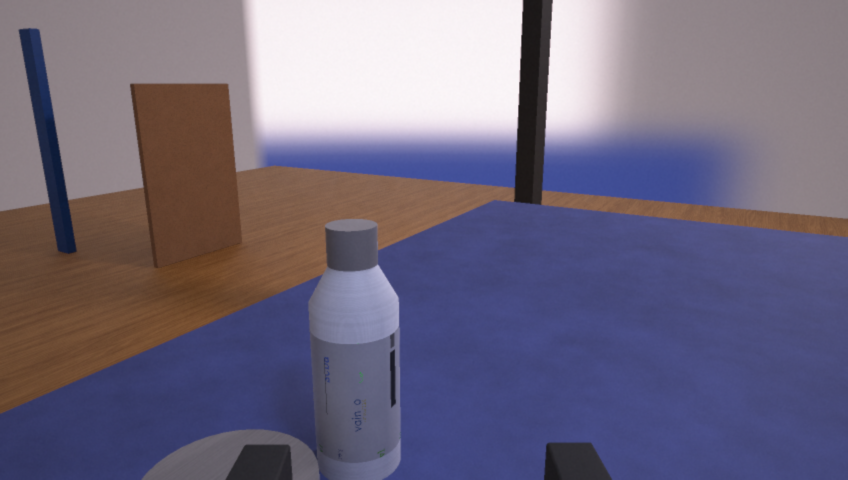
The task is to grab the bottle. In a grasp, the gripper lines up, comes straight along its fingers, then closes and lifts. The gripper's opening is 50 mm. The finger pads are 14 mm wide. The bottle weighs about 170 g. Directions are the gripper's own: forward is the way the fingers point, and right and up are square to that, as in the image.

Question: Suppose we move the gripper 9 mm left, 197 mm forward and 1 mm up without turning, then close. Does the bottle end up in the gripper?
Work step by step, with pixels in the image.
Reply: Open fingertips: (354, 228) and (448, 228)
Their height above the table: 144 mm
Way in: a finger hits the bottle at (346, 246).
Answer: No

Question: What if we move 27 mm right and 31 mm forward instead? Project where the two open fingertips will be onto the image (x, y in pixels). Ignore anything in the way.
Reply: (424, 393) and (623, 392)
